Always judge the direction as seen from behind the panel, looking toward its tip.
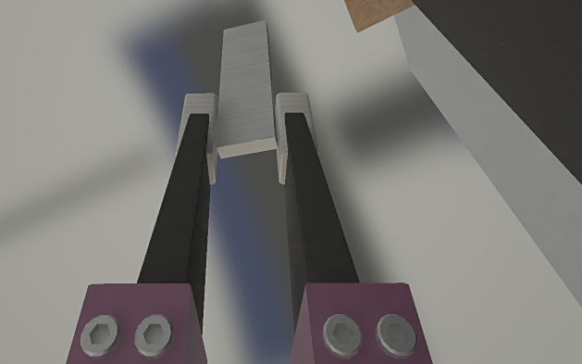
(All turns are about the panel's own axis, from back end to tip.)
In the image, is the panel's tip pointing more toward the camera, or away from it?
Away
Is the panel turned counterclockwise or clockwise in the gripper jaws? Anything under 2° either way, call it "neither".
Counterclockwise
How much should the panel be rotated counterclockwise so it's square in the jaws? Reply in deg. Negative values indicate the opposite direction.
-14.5
